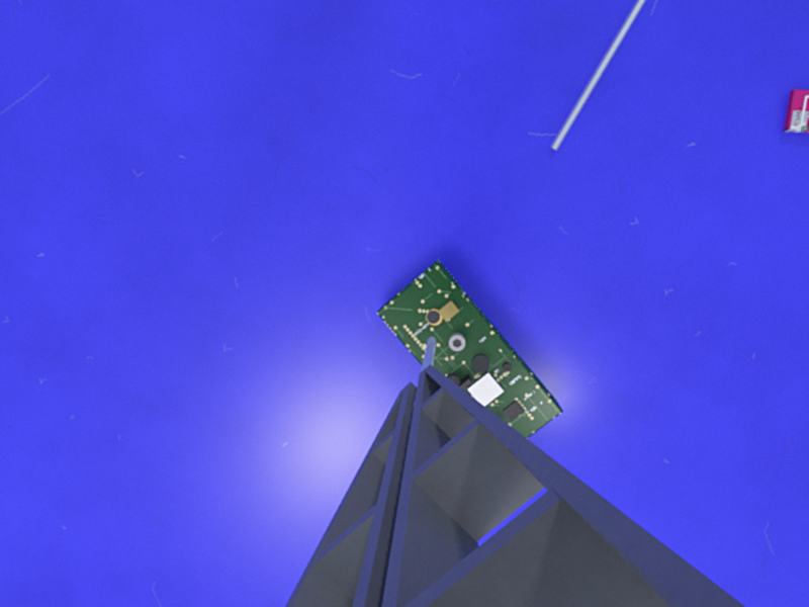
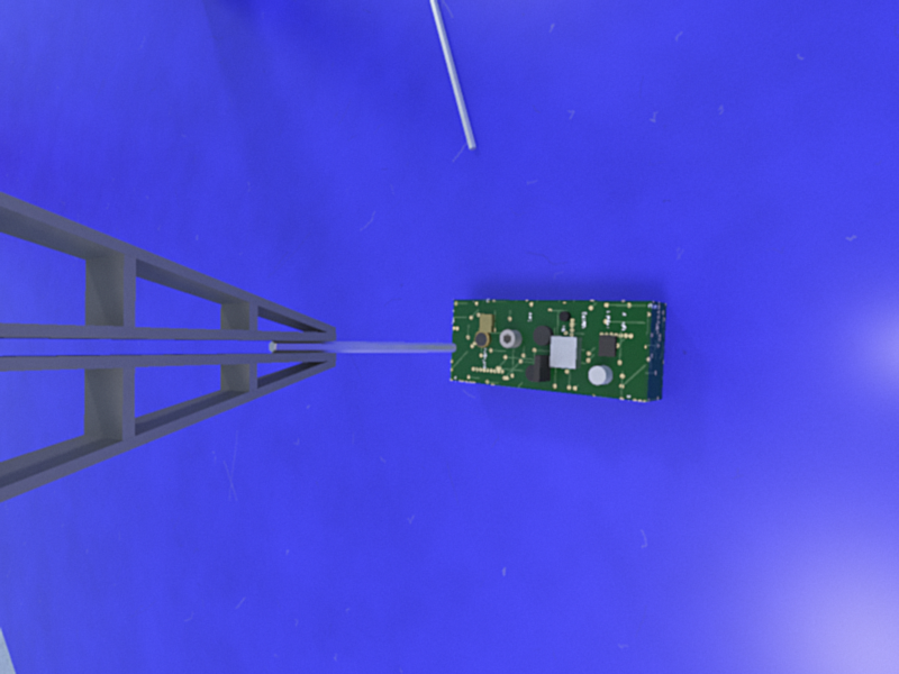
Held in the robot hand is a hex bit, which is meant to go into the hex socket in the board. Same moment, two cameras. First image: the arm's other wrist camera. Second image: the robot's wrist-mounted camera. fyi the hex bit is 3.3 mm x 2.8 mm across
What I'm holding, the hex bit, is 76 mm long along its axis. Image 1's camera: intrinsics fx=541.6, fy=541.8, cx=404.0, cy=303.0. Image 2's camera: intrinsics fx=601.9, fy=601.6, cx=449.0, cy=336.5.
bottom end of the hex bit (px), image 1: (431, 340)
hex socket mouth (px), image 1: (457, 343)
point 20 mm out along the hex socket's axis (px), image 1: (457, 354)
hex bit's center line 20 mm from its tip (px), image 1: (429, 353)
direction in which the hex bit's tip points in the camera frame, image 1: [0.09, -0.14, 0.99]
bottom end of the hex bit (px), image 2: (453, 347)
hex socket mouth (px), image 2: (507, 338)
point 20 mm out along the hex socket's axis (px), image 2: (475, 337)
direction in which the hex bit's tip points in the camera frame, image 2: [0.61, 0.02, 0.79]
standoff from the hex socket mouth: 19.4 mm
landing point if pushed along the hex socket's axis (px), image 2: (484, 347)
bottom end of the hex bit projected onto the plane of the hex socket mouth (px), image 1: (433, 330)
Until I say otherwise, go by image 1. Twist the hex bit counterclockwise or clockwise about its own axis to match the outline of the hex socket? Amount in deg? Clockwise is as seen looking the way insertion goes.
Hard to tell from this view: somewhere between 12° clockwise and 18° counterclockwise. I'd look again from closer, or from another side.
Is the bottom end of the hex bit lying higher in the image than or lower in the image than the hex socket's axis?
higher
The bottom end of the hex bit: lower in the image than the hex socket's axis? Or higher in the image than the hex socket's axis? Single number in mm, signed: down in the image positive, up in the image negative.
-5.0
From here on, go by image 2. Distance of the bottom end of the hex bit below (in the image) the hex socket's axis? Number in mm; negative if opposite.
3.5
